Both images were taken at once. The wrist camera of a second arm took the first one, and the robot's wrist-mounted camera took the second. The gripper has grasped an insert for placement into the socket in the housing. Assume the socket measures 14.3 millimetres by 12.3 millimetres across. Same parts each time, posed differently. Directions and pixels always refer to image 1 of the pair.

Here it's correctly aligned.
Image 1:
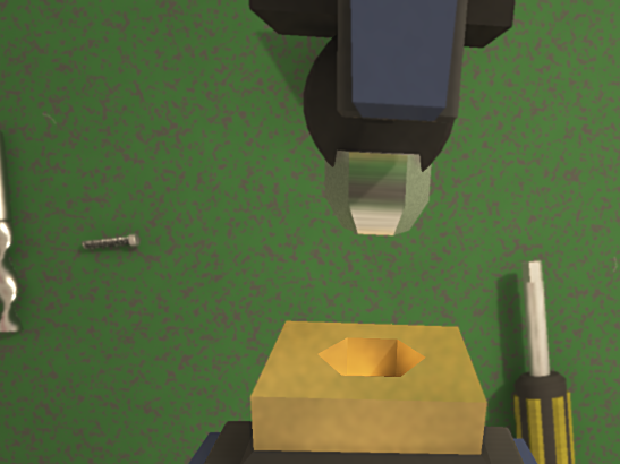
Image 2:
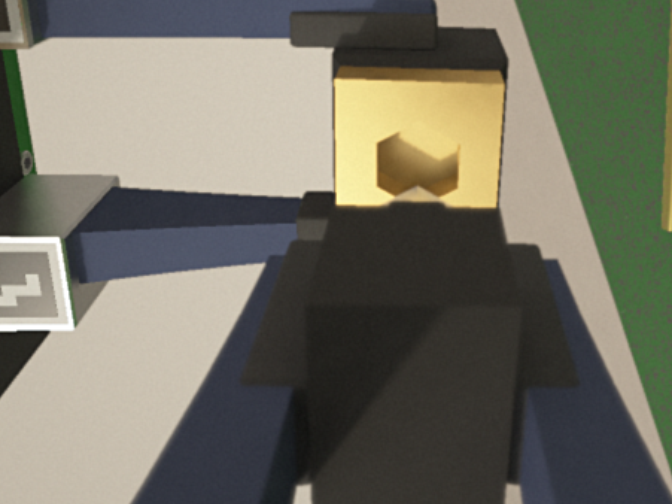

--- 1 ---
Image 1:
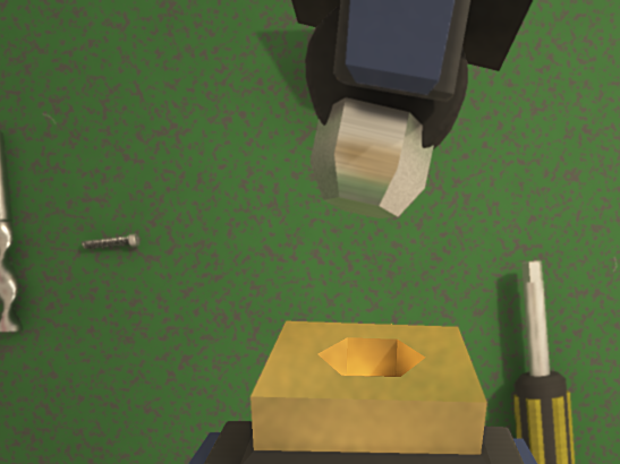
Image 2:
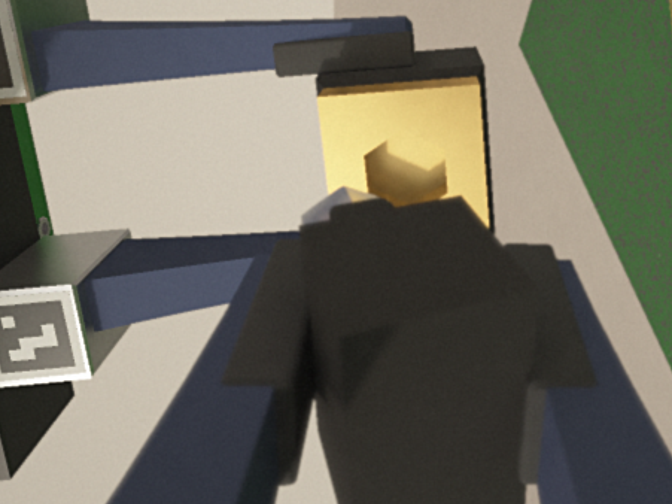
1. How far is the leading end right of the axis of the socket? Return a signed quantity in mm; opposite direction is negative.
-1.8
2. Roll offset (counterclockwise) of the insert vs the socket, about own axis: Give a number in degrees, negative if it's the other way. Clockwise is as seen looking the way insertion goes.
-3
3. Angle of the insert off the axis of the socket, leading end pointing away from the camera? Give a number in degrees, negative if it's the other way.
-19
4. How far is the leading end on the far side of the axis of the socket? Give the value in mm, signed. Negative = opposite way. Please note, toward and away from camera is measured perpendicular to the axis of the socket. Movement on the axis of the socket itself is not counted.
-7.4
